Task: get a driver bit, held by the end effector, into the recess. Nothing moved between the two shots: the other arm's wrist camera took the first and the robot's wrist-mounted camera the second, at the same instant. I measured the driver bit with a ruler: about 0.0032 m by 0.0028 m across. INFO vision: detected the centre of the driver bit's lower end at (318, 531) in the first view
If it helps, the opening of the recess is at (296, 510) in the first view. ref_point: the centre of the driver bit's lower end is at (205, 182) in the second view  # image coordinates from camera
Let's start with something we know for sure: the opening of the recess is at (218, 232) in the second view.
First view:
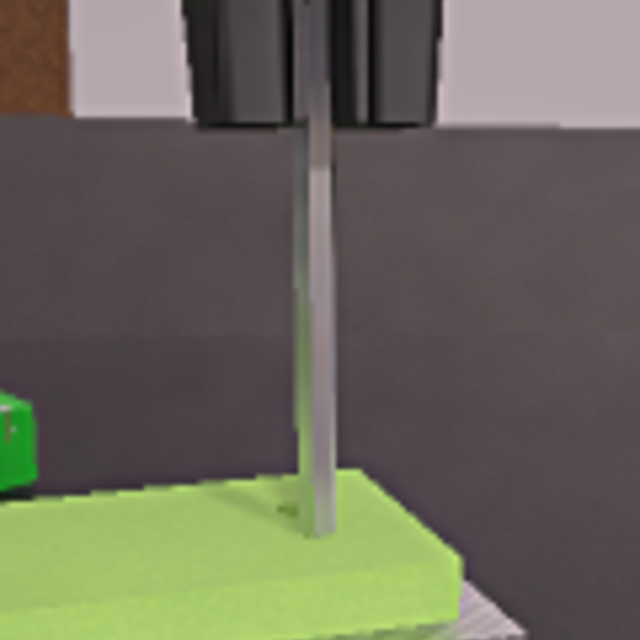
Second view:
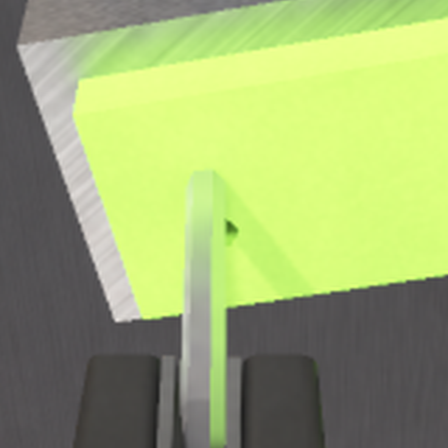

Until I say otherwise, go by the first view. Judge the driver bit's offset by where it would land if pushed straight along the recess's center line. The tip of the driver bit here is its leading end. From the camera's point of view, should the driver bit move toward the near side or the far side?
Toward the far side.
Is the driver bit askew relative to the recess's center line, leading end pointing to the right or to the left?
Right
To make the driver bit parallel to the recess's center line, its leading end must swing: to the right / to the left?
Left
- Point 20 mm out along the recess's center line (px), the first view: (301, 260)
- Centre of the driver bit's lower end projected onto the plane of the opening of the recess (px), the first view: (318, 533)
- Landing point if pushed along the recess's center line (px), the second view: (206, 181)
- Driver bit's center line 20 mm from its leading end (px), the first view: (315, 276)
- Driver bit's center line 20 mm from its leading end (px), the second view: (203, 340)
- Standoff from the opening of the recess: 0.2 mm
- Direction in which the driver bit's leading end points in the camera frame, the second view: [-0.04, -0.64, 0.76]
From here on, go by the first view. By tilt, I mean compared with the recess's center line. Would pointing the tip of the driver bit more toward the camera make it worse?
No
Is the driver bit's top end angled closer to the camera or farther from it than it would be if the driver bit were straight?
It's angled closer to the camera.
